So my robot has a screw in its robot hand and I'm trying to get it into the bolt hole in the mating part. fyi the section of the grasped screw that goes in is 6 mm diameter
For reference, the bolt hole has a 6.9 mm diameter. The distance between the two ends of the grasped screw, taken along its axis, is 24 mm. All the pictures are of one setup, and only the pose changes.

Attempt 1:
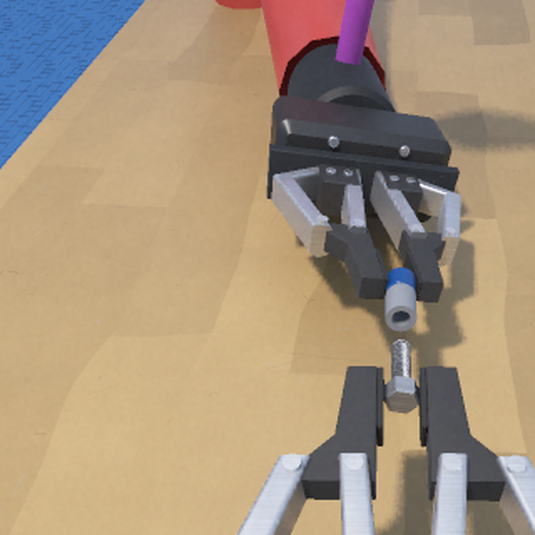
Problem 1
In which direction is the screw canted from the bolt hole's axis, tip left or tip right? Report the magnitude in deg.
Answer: 0°
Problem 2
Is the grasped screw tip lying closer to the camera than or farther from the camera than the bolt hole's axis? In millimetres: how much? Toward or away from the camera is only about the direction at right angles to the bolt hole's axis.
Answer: 11.8 mm closer
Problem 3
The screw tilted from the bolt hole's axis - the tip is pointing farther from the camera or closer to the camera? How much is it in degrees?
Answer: 0°

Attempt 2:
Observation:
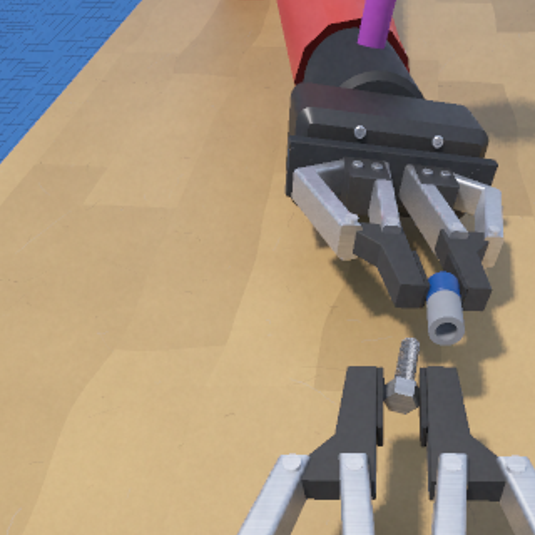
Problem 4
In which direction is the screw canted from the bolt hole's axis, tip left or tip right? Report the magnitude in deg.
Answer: 8° right
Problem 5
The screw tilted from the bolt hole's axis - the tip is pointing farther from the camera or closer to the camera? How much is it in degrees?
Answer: 3° closer

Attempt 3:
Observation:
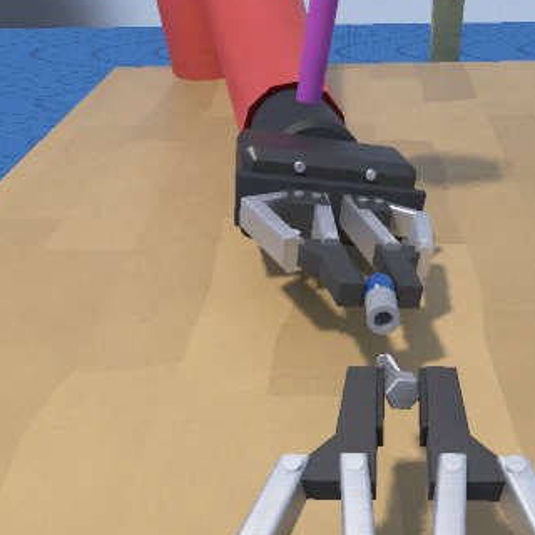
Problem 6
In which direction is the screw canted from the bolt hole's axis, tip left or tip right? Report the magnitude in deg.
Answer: 10° left
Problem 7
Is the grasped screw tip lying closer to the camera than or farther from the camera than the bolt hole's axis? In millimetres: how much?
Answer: 0.9 mm farther
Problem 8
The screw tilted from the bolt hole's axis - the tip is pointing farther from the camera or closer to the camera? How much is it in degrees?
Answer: 11° farther
